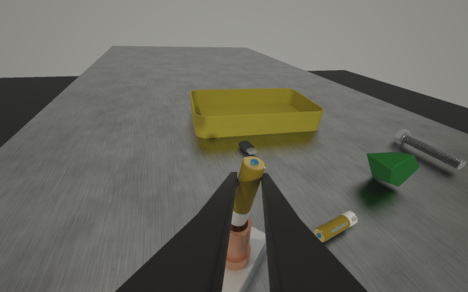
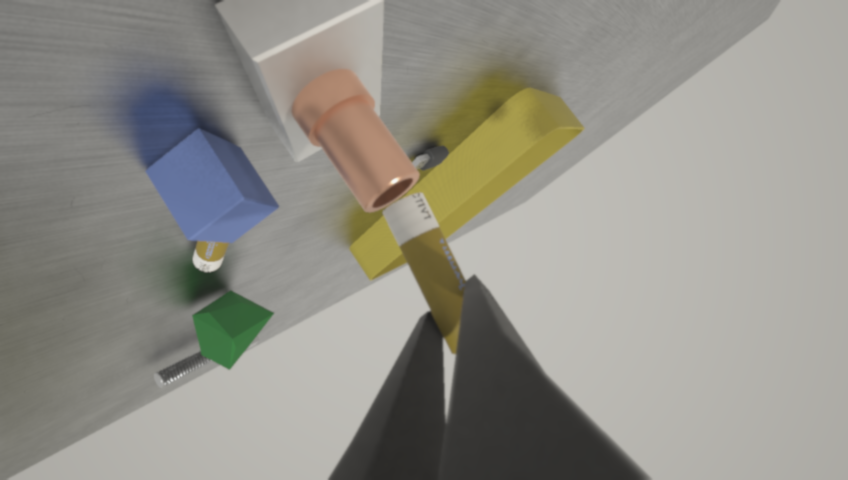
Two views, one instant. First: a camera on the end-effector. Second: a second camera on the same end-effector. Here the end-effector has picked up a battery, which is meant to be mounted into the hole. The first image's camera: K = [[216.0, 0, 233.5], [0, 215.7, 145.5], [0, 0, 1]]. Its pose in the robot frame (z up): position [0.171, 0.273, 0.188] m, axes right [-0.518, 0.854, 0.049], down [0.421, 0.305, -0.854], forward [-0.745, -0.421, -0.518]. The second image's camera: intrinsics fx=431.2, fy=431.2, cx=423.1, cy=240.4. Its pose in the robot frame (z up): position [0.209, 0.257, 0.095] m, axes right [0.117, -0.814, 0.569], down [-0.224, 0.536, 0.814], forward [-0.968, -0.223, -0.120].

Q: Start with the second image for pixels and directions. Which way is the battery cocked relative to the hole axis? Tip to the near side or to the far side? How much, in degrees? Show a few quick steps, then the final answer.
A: If it were straight, the battery would be seen about 77° from end-on
It's seen about 80° from end-on
Its back end leans 80 - 77 = 3° to the far side, so its tip points to the near side
=> near side, 3°
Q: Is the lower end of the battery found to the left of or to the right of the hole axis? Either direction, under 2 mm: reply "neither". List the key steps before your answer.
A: Tip at (402, 202), hole at (392, 193)
Gap along the axis ≈ 4.1 mm
Pushed straight in, it lands at (395, 192)
Its miss has a component of 2.5 px right
Scale that way ≈ 3.11 px/mm
Offset = 2.5 / 3.11 = 0.8 mm
=> neither
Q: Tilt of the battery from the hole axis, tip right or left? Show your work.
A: Tip at (402, 202)
30 mm back along its center line: (443, 286)
If it were straight, that would be at (456, 279)
The difference has a component of 14.4 px left
At about 3.18 px/mm, that's 14.4 / 3.18 = 4.5 mm
Its back end leans asin(4.5 / 30) = 9° that way, so its tip points right
=> right
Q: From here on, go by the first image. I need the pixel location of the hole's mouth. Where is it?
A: (237, 222)
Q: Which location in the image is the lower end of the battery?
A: (236, 218)
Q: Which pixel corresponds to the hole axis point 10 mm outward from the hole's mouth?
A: (238, 213)
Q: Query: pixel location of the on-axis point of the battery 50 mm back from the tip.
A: (254, 162)
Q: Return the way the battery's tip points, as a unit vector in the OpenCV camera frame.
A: [-0.21, 0.83, 0.51]
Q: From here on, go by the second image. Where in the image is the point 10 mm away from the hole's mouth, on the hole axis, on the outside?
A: (410, 218)
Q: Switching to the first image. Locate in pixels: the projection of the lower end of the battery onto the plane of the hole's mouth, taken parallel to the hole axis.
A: (236, 221)
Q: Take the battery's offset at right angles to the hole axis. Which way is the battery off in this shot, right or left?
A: It's off to the left.
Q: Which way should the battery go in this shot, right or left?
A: It should go right.
